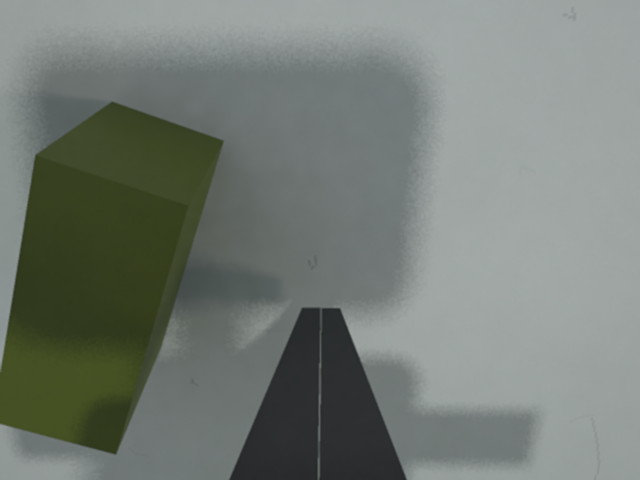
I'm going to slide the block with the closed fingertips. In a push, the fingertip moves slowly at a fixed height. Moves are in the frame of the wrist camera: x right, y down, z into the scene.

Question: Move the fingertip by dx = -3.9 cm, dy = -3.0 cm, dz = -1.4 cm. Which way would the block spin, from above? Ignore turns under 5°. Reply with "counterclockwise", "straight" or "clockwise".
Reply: counterclockwise

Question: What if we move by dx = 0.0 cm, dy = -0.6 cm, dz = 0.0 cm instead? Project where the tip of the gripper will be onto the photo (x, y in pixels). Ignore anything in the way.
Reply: [320, 287]
